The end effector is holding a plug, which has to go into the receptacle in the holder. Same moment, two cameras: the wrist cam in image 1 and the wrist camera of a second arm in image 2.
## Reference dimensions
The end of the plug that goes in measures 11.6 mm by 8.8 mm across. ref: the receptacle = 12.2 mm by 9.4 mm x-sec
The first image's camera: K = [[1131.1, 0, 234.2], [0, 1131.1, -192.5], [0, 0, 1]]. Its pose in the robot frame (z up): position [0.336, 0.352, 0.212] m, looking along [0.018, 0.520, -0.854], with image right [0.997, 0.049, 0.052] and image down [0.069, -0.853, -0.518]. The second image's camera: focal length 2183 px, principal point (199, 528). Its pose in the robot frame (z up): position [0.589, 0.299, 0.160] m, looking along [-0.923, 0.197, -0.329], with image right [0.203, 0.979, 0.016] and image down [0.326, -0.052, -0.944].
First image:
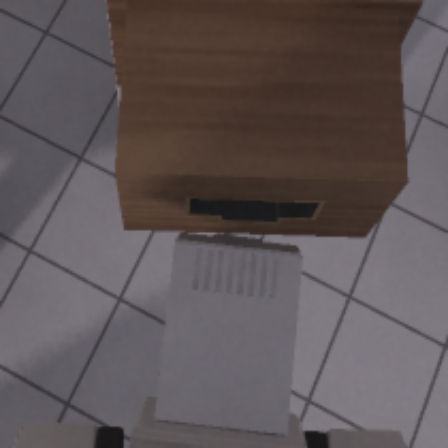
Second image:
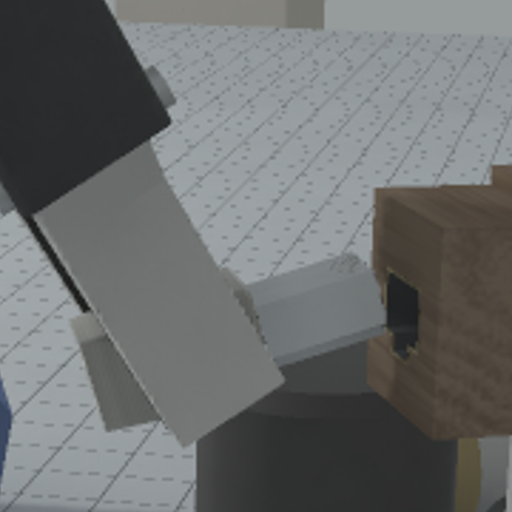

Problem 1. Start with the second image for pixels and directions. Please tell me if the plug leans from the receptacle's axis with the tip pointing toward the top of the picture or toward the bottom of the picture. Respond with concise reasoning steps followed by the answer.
Tip at (370, 285)
30 mm back along its center line: (133, 360)
If it were straight, that would be at (126, 295)
The difference has a component of 66.1 px toward the bottom of the picture
At about 8.47 px/mm, that's 66.1 / 8.47 = 7.8 mm
Its tail end leans asin(7.8 / 30) = 15° that way, so its tip points toward the top of the picture
Answer: Up
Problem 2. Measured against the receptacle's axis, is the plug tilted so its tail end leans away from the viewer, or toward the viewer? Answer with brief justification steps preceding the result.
If it were straight, the plug would be seen about 72° from end-on
It's seen about 81° from end-on
Its tail end leans 81 - 72 = 9° away from the viewer, so its tip points toward the viewer
Answer: Away
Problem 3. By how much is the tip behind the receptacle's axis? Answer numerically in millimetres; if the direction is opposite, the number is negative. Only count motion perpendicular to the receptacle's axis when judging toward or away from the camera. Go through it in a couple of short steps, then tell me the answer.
The second image: tip at (370, 285), receptacle at (402, 310)
The first image: tip at (238, 242), receptacle at (252, 208)
Let g be the gap along the axis, d the offset away from the second image's camera, and s the offset downward in the second image
s ≈ -3.0 mm
In the second image it looks 3.7 mm out along the axis: 0.95 g + 0.32 d = 3.7
In the first image it looks -1.3 mm across the axis (right is positive): -0.98 d + 0.18 s = -1.3
Solving: g = 3.6 mm, d = 0.8 mm
Answer: 0.8
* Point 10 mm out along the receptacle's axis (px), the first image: (251, 321)
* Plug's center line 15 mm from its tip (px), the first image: (220, 420)
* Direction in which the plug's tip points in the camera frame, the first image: [0.11, -0.96, 0.26]
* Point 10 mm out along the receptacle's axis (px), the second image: (322, 313)
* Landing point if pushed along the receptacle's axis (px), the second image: (399, 284)
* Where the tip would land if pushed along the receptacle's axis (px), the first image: (239, 201)
